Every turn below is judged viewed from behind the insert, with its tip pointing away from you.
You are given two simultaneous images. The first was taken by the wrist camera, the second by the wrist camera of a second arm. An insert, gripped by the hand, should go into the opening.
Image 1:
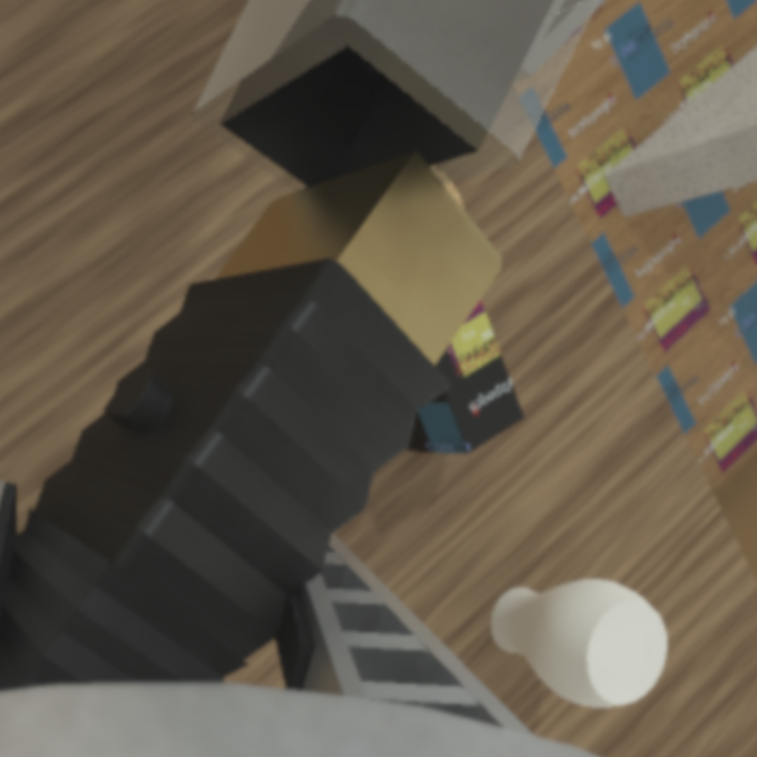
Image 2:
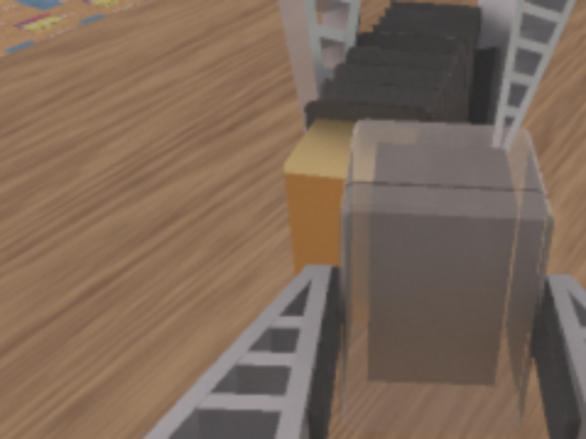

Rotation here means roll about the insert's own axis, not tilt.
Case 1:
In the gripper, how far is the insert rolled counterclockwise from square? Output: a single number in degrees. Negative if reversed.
-24.2
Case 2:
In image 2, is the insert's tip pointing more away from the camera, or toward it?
Toward
